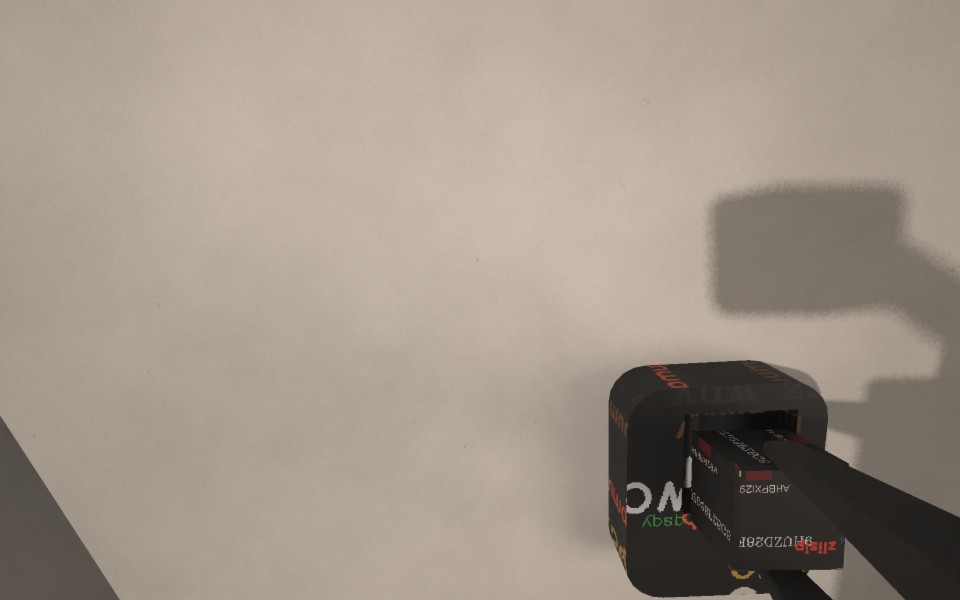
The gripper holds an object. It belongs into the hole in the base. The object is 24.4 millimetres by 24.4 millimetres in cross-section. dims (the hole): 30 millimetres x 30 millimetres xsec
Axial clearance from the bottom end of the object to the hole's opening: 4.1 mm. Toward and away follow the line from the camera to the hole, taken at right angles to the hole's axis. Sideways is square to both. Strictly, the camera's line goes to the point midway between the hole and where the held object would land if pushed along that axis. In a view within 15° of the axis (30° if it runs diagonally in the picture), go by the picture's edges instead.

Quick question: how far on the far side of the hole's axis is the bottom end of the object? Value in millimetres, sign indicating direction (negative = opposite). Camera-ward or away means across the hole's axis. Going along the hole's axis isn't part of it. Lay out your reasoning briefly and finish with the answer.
Leading end at [736, 473], hole at [738, 463]
Gap along the axis ≈ 4.1 mm
Pushed straight in, it lands at [728, 465]
Its miss has a component of 4.9 px nearer to the camera
Scale that way ≈ 3.3 px/mm
Offset = 4.9 / 3.3 = 1.5 mm
Answer: -1.5
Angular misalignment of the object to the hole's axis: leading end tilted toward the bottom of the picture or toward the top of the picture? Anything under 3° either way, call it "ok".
Down
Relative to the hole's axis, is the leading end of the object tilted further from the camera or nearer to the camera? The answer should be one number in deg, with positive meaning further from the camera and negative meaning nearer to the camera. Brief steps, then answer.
If it were straight, the object would be seen about 42° from end-on
It's seen about 38° from end-on
Its rear end leans 42 - 38 = 4° nearer to the camera, so its leading end points further from the camera
Answer: 4
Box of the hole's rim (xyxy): [680, 409, 798, 514]
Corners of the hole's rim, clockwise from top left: [684, 414], [798, 409], [789, 509], [680, 514]
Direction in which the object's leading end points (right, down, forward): [0.02, -0.09, 1.00]
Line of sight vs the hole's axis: 41°
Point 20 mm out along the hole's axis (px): [787, 511]
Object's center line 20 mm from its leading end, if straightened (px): [787, 525]
